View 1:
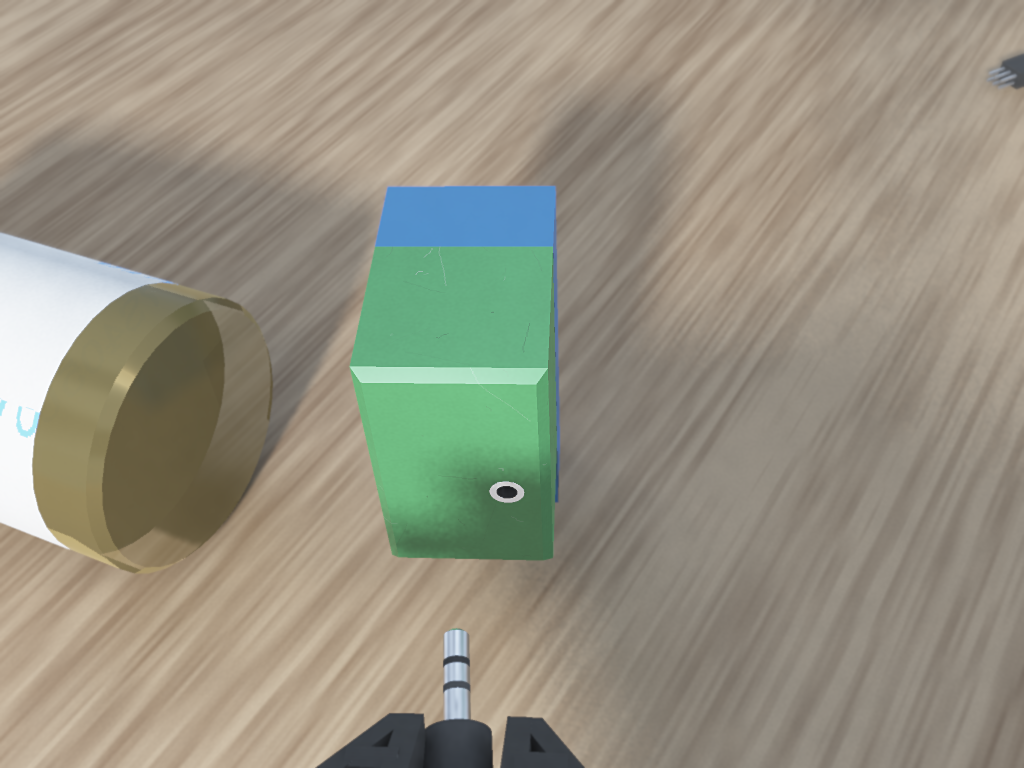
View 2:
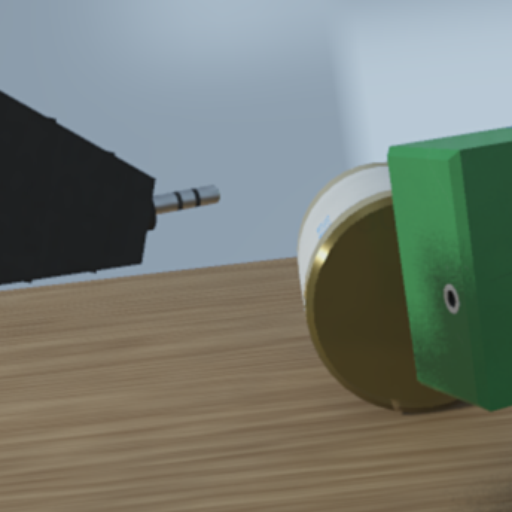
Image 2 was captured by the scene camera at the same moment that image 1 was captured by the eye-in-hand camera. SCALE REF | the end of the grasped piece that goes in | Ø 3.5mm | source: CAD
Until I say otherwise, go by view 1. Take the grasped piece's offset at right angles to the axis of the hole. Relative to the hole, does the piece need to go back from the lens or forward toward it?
Back from the lens, 28.6 mm.
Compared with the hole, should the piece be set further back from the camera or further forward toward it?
Further back
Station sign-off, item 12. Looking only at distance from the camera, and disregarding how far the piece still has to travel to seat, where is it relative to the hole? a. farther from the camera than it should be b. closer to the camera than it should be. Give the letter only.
b
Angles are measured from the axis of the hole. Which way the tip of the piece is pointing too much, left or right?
It points too much to the left.
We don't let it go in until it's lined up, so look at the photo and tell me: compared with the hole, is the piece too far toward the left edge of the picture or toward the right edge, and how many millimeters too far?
Toward the left edge, 6.0 mm
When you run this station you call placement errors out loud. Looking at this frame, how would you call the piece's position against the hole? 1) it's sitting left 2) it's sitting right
1
